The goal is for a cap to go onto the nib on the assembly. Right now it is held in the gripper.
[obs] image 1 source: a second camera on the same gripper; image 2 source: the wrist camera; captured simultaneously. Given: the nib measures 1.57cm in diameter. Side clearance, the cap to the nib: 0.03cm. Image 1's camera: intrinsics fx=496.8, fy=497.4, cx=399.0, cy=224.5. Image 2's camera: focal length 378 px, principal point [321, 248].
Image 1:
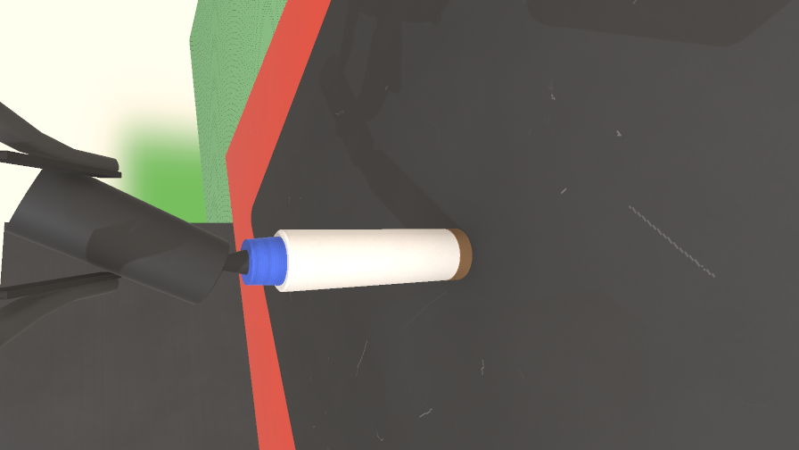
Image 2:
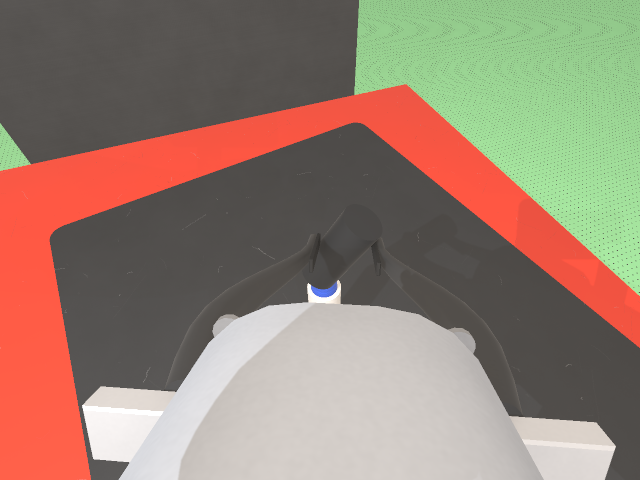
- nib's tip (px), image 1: [222, 263]
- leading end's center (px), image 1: [211, 272]
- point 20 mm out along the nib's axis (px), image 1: [148, 265]
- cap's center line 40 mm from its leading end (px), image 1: [59, 207]
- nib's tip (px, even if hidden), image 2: [323, 268]
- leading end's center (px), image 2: [318, 272]
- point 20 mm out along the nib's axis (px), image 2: [323, 244]
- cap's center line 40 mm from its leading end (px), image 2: [356, 230]
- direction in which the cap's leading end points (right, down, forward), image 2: [-0.43, 0.53, 0.73]
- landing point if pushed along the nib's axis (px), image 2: [319, 277]
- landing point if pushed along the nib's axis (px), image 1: [227, 271]

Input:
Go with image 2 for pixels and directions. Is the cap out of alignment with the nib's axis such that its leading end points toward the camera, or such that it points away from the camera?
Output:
away

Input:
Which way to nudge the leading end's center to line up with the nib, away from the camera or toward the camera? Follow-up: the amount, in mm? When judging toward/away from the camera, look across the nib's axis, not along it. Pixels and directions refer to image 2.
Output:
away, 6.4 mm

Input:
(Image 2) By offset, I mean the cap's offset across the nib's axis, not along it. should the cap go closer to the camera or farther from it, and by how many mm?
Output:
farther from the camera, 6.4 mm

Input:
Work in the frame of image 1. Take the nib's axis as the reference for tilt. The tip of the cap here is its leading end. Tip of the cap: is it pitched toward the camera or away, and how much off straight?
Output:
Away, 4°

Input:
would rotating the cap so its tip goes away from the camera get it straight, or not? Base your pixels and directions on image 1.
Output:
no

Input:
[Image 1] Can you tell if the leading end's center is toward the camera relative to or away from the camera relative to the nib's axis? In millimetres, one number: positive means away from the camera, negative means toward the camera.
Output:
-6.4

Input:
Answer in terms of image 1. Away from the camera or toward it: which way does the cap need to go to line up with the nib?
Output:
away
